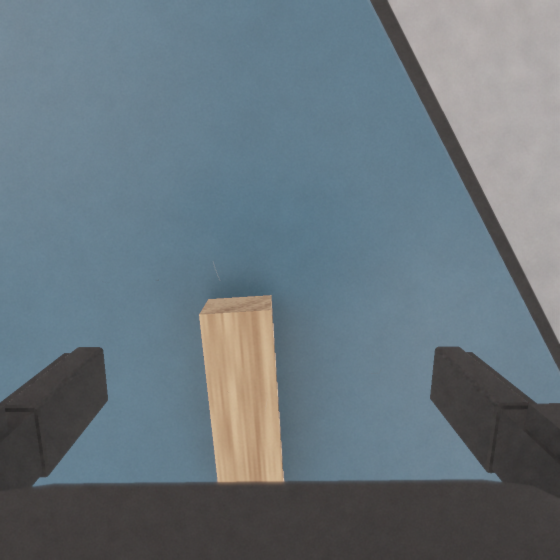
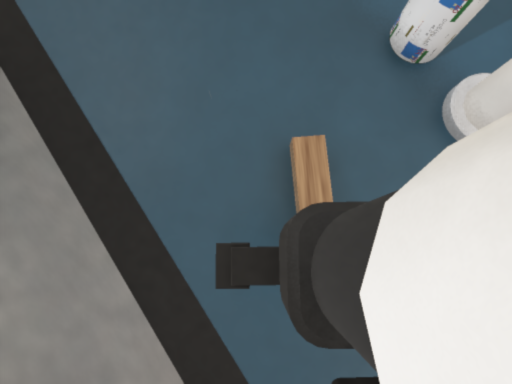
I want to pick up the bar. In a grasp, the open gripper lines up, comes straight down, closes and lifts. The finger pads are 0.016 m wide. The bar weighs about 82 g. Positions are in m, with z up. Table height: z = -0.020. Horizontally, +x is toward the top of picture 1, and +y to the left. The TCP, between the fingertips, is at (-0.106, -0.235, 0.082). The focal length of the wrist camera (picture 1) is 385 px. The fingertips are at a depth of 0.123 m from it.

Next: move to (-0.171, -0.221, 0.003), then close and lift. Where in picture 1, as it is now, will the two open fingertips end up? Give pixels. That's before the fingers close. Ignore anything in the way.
(150, 418) and (338, 417)

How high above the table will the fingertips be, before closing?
0.023 m

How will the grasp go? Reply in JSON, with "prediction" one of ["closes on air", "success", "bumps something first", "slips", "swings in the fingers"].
{"prediction": "success"}

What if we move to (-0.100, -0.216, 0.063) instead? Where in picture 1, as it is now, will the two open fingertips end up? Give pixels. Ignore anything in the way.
(73, 334) and (361, 334)

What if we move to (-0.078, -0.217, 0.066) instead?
(62, 278) and (368, 279)

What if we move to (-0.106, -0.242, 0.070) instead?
(139, 358) and (436, 358)

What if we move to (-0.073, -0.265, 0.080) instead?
(196, 270) and (534, 271)
